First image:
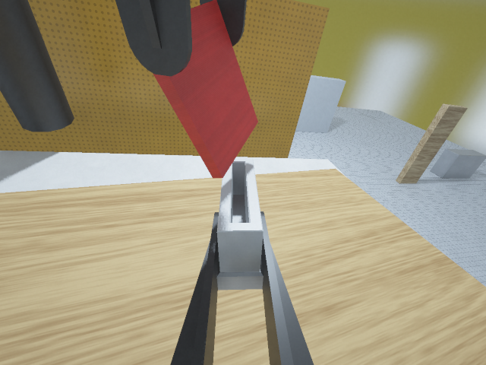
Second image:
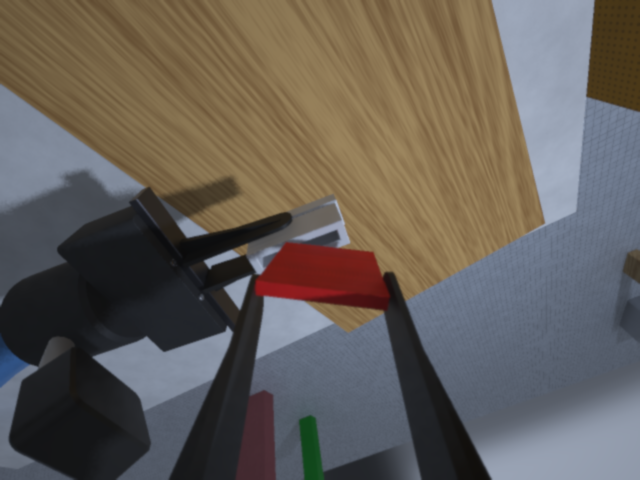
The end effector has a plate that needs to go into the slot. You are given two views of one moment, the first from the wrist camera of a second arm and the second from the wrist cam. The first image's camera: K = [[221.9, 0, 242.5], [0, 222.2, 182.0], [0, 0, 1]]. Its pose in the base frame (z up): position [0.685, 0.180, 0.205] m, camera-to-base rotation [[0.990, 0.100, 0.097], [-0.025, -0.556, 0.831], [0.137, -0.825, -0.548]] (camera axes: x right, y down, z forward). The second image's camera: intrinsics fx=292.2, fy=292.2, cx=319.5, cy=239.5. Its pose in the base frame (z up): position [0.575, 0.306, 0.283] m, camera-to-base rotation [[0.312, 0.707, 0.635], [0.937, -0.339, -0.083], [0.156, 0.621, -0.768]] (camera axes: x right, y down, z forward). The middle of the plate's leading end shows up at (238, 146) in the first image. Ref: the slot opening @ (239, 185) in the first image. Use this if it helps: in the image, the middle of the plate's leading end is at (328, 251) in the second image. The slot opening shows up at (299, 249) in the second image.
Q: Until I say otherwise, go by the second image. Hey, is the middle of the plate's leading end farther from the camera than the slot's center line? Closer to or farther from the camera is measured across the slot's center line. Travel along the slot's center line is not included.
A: No
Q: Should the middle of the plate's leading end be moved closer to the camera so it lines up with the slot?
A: No
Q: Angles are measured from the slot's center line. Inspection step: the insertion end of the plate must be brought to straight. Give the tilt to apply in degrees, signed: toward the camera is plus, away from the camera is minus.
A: 19.7°
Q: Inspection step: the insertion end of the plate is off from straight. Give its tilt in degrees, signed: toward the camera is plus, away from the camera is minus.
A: -19.7°
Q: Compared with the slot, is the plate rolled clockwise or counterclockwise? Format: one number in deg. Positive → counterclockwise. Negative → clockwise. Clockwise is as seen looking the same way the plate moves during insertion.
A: -25.4
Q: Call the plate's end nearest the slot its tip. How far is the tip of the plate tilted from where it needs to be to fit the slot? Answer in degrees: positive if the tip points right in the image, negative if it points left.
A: +8.6°
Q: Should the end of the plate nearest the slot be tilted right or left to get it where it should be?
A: left
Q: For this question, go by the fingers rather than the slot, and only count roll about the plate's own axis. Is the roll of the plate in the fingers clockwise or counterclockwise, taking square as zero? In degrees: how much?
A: 6.5° clockwise
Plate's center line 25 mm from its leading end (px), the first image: (220, 105)
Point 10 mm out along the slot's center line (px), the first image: (239, 169)
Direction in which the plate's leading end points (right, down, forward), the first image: [0.35, 0.73, 0.59]
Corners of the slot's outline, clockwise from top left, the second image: (257, 259), (336, 230), (340, 239), (262, 268)
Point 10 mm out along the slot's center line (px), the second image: (300, 258)
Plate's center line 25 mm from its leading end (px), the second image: (326, 264)
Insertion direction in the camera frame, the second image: [-0.13, -0.52, 0.84]
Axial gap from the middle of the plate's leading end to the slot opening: 13.9 mm
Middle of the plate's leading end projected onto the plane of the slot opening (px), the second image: (325, 239)
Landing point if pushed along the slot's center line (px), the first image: (238, 168)
